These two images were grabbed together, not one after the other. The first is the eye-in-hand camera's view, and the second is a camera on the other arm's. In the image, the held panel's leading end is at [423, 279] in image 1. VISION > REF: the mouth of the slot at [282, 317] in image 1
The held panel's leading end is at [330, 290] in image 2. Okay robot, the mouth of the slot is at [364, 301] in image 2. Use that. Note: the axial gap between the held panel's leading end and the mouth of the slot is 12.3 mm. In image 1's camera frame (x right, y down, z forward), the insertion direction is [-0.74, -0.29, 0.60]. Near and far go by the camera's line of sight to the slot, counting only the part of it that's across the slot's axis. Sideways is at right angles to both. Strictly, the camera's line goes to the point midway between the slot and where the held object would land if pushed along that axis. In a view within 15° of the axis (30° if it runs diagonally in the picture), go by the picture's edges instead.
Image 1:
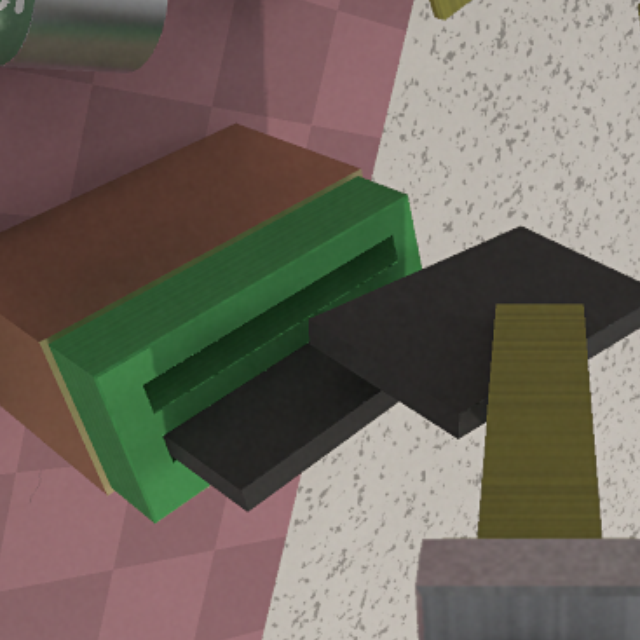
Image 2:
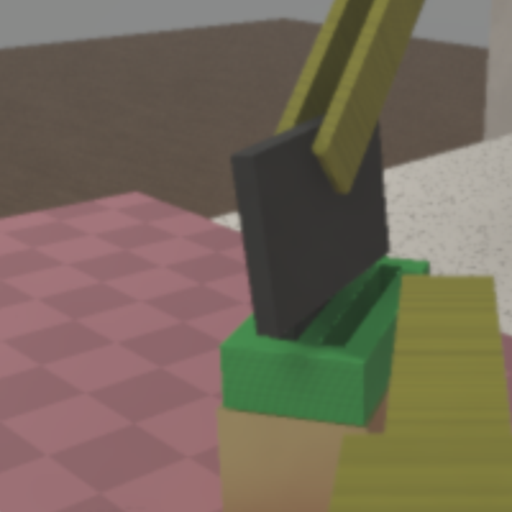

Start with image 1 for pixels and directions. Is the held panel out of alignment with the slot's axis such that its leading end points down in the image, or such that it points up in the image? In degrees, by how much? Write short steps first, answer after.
Leading end at [423, 279]
10 mm back along its center line: [459, 298]
If it were straight, that would be at [458, 294]
The difference has a component of 3.2 px down in the image
At about 5.14 px/mm, that's 3.2 / 5.14 = 0.6 mm
Its back end leans asin(0.6 / 10) = 3° that way, so its leading end points up in the image
Answer: 3 deg up
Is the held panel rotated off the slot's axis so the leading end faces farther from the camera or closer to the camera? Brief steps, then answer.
If it were straight, the held panel would be seen about 48° from end-on
It's seen about 52° from end-on
Its back end leans 52 - 48 = 4° farther from the camera, so its leading end points closer to the camera
Answer: closer
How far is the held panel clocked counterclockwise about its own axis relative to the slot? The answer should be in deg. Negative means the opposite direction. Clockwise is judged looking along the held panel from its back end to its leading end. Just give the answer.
-10
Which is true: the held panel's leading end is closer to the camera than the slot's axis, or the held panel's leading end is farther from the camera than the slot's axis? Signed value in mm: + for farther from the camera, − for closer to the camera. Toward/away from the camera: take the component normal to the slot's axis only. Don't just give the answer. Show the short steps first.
Image 1: leading end at [423, 279], slot at [282, 317]
Image 2: leading end at [330, 290], slot at [364, 301]
Let g be the gap along the axis, d the offset away from image 1's camera, and s the offset downward in image 1
s ≈ -18.7 mm
In image 1 it looks 20.4 mm out along the axis: 0.67 g + 0.74 d + 0.05 s = 20.4
In image 2 it looks 2.5 mm out along the axis: 0.93 g - 0.16 d + 0.33 s = 2.5
Solving: g = 12.4 mm, d = 17.6 mm
Answer: 17.6
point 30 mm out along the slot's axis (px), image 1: [384, 372]
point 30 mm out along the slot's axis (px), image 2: [364, 188]
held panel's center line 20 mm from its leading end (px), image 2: [320, 206]
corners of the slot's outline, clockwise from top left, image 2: [380, 263], [402, 266], [343, 347], [317, 344]
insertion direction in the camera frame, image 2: [-0.04, 0.91, 0.42]
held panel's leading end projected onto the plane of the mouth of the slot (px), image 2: [330, 339]
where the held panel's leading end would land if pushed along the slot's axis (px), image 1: [383, 261]
